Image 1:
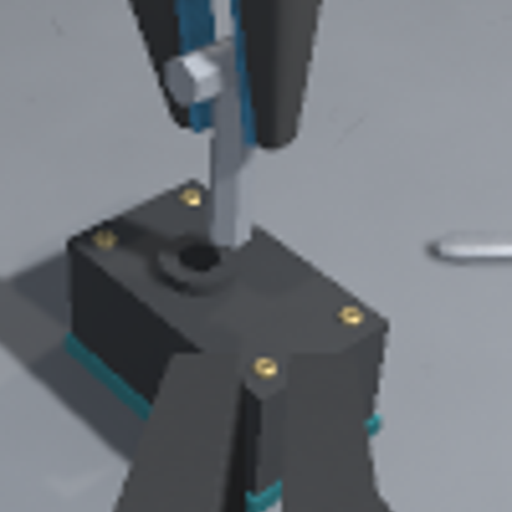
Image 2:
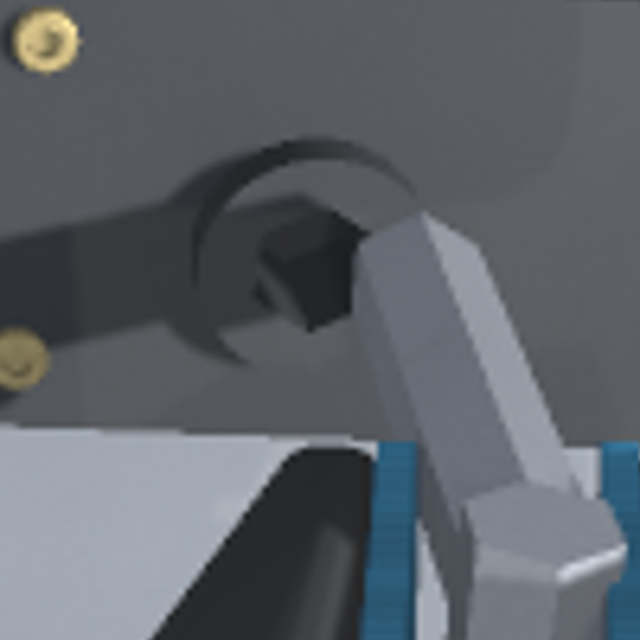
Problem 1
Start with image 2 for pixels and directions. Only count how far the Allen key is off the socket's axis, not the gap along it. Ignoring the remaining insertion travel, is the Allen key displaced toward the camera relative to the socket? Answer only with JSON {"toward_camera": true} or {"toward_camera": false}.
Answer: {"toward_camera": true}
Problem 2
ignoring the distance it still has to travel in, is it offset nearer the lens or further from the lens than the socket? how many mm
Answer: nearer the lens, 1 mm
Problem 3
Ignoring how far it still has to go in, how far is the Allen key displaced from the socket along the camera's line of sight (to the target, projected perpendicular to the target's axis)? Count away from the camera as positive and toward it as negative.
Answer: -1 mm
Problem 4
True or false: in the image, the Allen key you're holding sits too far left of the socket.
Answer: False
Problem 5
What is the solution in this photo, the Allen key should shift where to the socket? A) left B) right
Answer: A
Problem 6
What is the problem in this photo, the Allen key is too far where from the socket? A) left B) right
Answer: B
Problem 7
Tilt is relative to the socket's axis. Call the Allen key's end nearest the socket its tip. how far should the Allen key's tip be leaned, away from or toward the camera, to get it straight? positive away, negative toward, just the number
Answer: -2°
